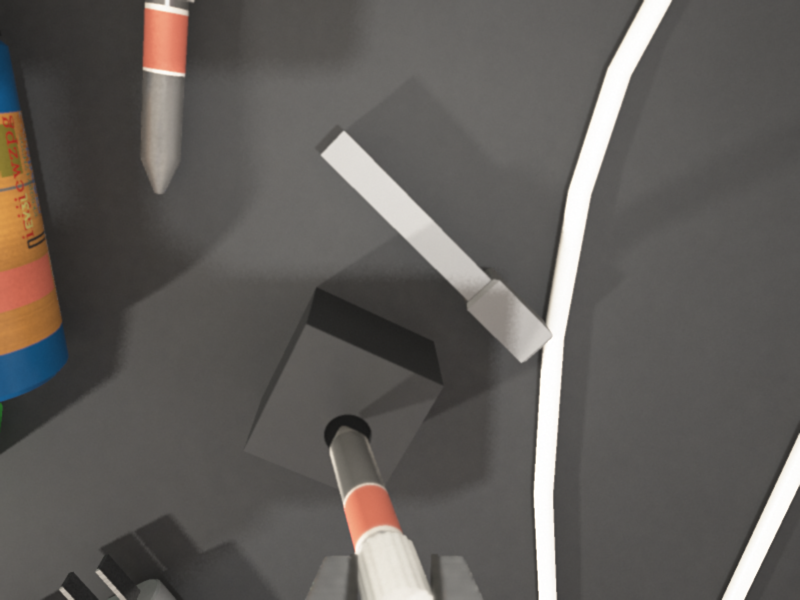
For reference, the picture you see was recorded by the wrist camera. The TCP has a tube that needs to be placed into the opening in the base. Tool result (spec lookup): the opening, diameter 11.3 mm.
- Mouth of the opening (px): (347, 435)
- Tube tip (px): (343, 429)
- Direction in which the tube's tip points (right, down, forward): [-0.24, -0.34, 0.91]
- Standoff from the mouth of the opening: 0.23 cm
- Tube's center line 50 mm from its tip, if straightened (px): (329, 596)
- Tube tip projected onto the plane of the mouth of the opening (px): (344, 424)
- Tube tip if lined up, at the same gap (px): (347, 440)
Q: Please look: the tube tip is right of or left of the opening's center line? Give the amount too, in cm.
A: Left, 0.11 cm
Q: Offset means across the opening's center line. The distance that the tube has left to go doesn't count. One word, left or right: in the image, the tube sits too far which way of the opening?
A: left
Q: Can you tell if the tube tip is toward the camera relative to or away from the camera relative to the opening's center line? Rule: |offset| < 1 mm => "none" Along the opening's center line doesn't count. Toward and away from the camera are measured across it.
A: Toward
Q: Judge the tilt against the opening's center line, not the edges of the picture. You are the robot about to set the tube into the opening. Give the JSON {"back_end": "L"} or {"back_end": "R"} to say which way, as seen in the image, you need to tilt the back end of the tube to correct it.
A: {"back_end": "L"}
